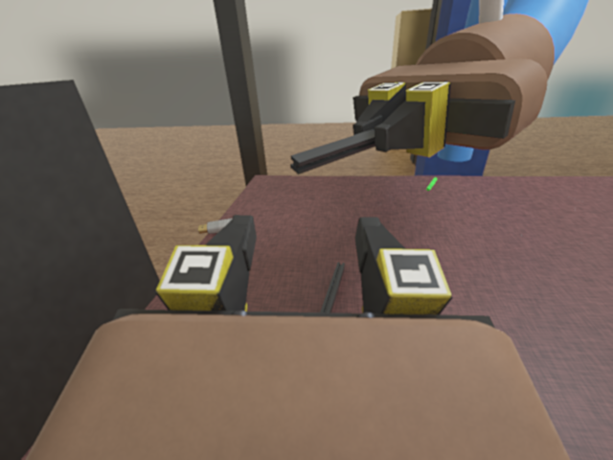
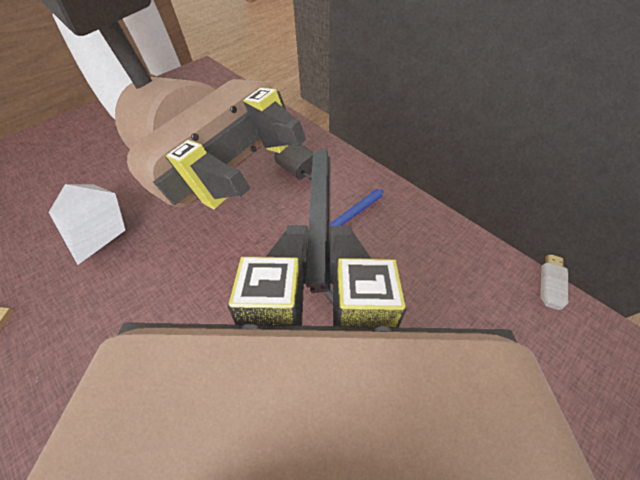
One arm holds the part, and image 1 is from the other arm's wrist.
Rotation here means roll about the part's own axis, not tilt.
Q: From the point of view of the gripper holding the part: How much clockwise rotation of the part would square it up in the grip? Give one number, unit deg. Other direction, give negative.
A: 18
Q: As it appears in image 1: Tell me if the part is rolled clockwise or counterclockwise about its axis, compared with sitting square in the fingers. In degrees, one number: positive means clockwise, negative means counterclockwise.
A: 18
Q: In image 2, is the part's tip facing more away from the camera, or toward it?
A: away
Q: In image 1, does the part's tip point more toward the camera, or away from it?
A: toward
